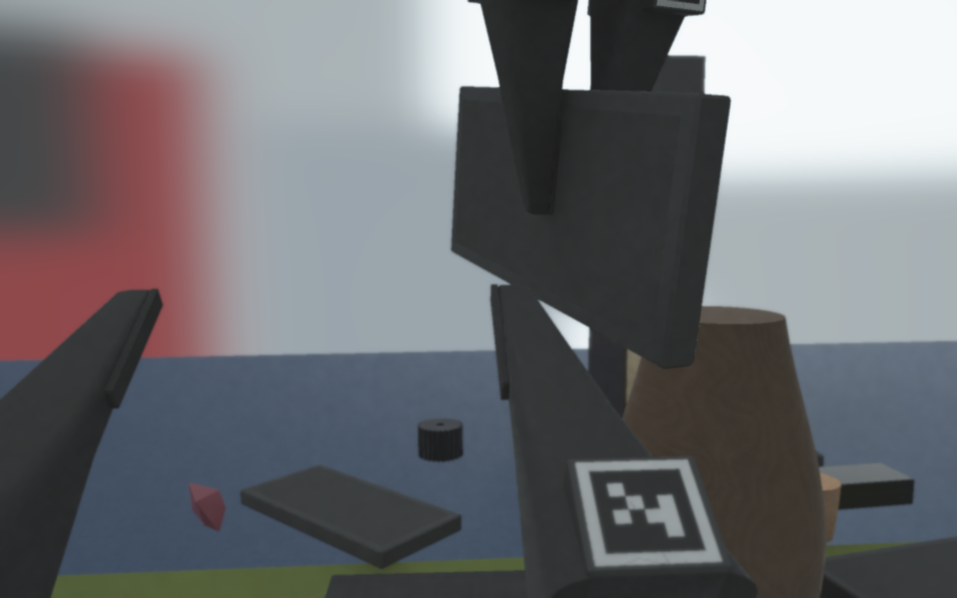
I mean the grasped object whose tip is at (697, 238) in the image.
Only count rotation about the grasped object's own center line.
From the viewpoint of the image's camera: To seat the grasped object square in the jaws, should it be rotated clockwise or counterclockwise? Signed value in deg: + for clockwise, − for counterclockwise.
0
